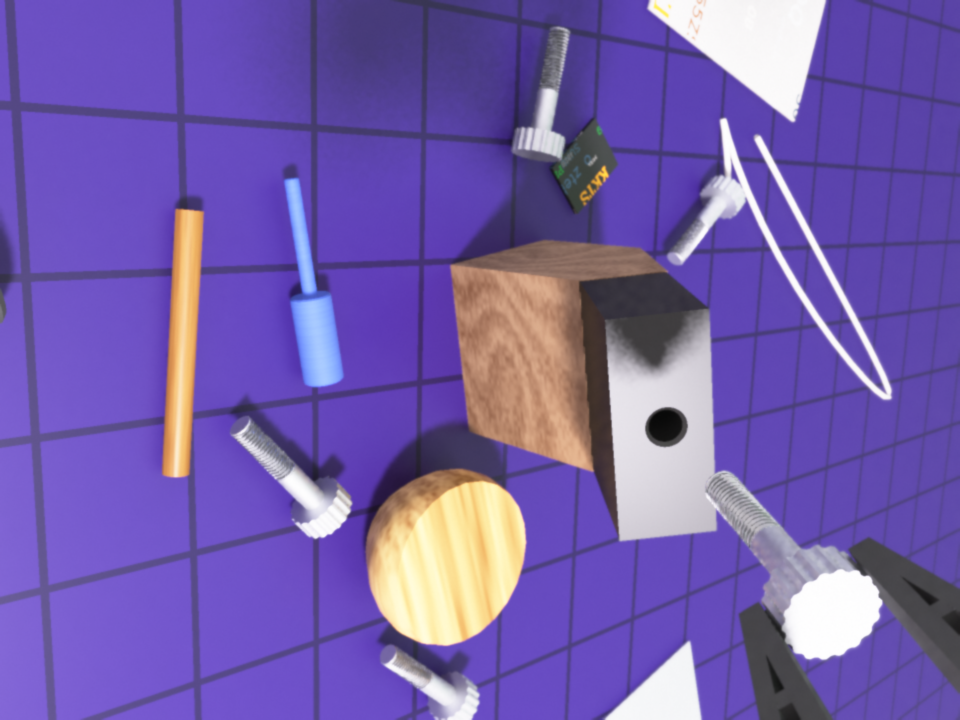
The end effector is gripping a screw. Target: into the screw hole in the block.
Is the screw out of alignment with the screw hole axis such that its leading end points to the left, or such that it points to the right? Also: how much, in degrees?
left, 9 degrees
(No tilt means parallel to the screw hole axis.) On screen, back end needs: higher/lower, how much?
Higher, 5°
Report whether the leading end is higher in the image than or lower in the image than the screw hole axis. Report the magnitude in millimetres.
higher, 3.4 mm
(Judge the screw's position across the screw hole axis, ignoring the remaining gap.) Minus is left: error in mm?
1.5 mm
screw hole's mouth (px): (666, 427)
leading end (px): (720, 485)
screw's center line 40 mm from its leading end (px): (810, 590)
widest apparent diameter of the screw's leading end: 34 px
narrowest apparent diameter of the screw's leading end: 27 px
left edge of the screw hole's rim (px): (649, 427)
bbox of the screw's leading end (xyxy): [704, 470, 736, 500]
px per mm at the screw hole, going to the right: 3.6
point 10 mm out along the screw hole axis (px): (675, 440)
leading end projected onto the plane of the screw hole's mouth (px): (672, 415)
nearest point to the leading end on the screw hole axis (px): (712, 499)
